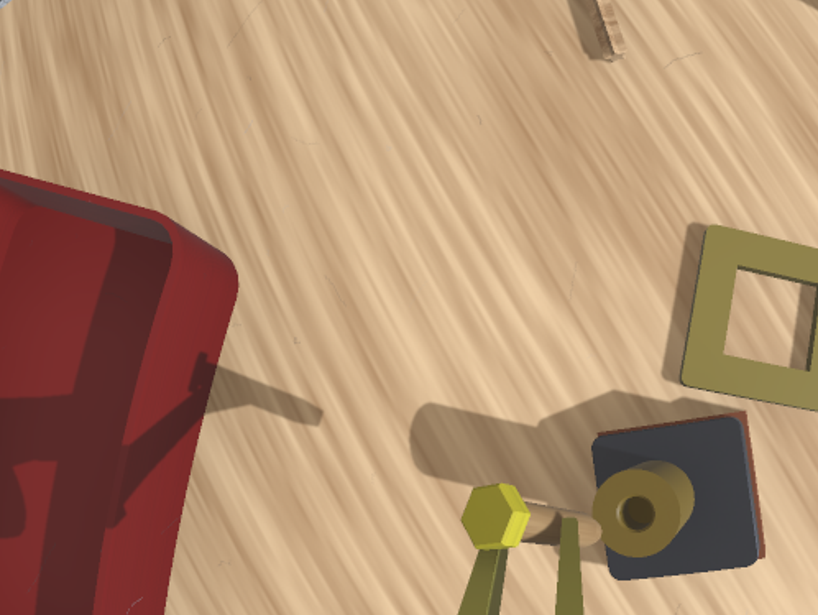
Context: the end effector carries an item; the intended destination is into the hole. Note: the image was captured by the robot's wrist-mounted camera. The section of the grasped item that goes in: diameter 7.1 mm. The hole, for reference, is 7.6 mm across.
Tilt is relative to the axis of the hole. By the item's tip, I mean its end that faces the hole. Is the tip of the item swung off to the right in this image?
Yes.

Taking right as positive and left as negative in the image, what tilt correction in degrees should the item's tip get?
-16.2°

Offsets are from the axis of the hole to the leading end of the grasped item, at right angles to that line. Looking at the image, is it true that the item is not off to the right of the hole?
Yes

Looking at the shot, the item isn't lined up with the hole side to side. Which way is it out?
Left

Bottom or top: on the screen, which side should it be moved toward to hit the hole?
top

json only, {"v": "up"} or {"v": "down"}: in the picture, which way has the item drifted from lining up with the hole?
{"v": "down"}

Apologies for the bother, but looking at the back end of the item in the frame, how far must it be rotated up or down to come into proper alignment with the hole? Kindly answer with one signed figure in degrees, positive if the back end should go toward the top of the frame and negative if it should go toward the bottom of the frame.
-12.4°

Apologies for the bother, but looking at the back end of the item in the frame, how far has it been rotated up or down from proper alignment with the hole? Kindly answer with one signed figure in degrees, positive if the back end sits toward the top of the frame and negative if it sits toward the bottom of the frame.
+12.4°

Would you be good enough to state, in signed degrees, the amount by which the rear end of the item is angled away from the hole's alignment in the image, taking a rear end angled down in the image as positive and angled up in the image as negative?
-12.4°
